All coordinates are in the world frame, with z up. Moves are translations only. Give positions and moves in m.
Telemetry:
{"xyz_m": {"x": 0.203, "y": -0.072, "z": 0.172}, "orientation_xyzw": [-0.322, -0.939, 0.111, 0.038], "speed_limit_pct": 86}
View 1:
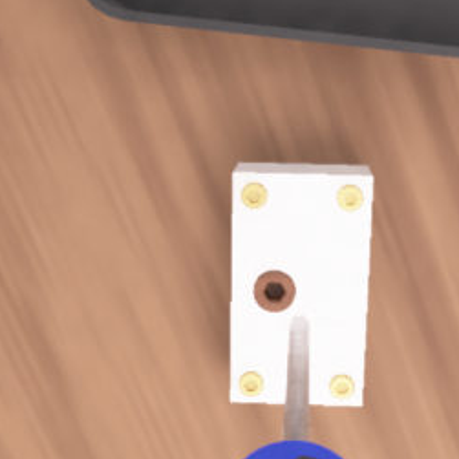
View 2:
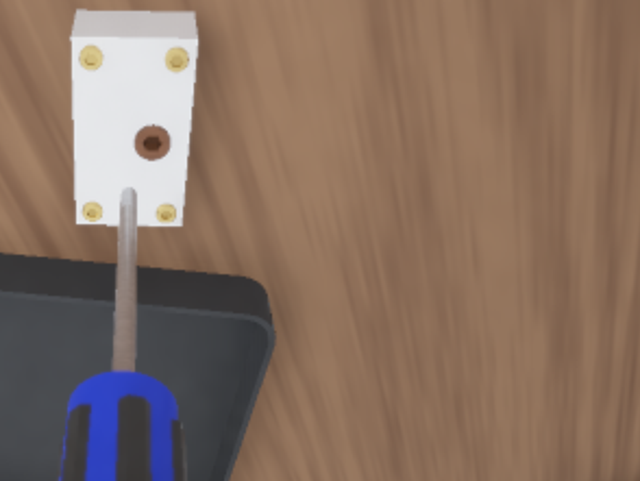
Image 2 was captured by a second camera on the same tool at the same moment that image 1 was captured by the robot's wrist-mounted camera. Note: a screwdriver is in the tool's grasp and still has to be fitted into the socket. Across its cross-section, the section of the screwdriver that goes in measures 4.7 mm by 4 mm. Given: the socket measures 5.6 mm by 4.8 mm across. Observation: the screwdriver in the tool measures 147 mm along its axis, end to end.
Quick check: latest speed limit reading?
86%
